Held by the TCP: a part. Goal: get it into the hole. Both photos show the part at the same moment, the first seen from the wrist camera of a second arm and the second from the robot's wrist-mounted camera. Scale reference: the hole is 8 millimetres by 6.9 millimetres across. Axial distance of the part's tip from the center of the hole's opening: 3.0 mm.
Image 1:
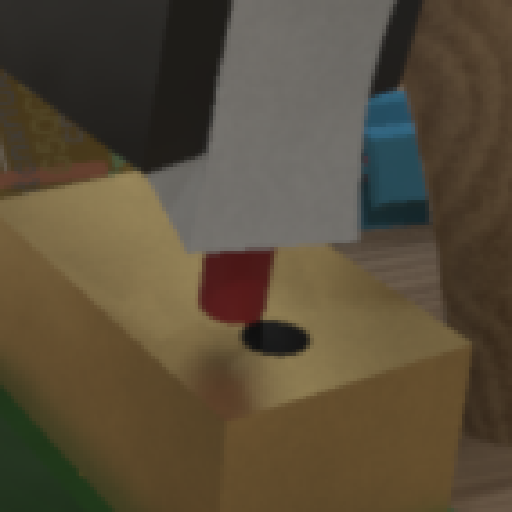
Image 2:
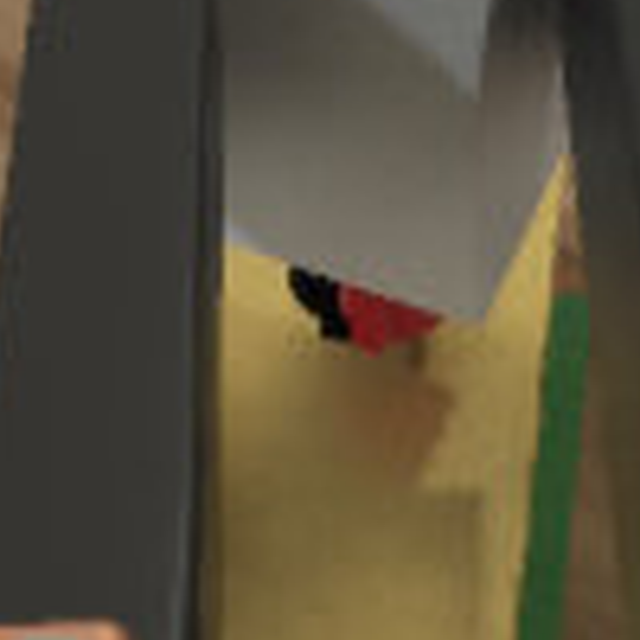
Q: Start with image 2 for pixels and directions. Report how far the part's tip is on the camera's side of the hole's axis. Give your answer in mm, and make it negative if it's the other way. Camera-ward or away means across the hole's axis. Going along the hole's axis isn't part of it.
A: +3
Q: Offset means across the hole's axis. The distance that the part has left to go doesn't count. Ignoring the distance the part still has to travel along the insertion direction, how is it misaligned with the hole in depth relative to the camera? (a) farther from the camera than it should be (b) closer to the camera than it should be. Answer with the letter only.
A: b
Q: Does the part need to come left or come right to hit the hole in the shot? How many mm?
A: Left, 3 mm
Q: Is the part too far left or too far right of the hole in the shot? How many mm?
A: Right, 3 mm
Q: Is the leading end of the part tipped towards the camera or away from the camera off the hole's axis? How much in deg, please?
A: 6° towards
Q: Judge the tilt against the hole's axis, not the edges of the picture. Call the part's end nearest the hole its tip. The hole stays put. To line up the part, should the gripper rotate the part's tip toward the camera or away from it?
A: Rotate the tip 6° away from the camera.
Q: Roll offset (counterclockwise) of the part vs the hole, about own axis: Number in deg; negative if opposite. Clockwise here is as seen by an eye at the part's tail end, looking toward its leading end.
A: -15
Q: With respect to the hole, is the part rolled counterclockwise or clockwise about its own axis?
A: Clockwise
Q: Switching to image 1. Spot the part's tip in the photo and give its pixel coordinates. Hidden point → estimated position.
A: (231, 305)
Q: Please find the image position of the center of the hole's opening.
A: (275, 337)
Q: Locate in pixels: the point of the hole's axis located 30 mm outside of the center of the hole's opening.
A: (300, 38)
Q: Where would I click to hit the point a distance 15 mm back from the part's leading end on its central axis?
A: (252, 167)
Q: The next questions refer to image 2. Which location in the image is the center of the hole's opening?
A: (345, 274)
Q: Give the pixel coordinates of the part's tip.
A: (396, 296)
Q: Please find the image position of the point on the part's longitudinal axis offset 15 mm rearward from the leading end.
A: (395, 136)
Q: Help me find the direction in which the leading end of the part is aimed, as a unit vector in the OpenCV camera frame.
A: [0.01, 0.65, 0.76]
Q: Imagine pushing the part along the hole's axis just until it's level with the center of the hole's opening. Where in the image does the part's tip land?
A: (396, 321)
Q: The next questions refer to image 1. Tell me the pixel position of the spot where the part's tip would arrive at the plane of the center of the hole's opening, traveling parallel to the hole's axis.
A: (229, 332)
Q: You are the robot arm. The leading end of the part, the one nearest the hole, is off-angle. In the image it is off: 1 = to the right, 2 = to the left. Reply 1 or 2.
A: 2
